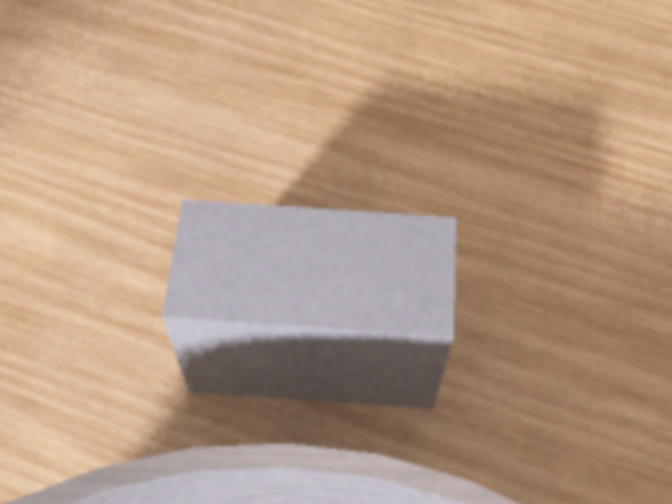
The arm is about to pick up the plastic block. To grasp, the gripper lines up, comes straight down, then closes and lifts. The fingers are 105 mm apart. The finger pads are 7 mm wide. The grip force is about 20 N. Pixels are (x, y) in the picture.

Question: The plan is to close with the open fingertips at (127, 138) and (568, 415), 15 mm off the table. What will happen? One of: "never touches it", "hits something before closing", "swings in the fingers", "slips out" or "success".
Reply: slips out
